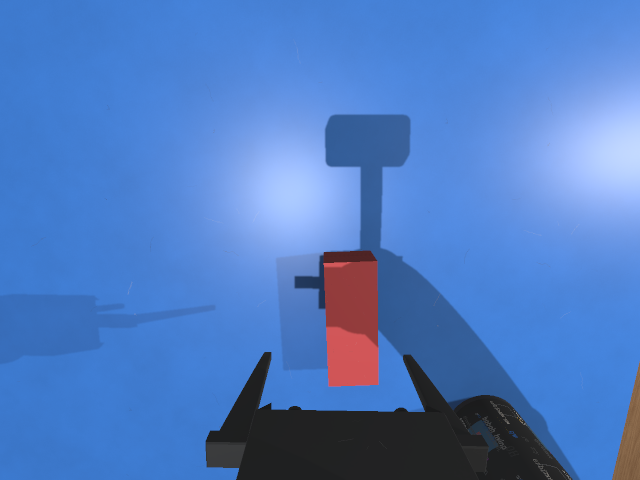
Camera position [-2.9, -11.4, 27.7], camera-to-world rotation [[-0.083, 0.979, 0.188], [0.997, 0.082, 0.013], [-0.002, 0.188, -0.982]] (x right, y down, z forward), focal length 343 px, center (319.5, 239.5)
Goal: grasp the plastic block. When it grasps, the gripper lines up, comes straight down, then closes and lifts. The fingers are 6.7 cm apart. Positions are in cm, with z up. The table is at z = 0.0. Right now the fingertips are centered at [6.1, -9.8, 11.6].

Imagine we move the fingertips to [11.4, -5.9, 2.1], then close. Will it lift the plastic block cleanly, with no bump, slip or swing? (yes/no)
no

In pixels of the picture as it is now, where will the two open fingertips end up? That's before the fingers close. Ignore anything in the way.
[332, 357] and [414, 358]
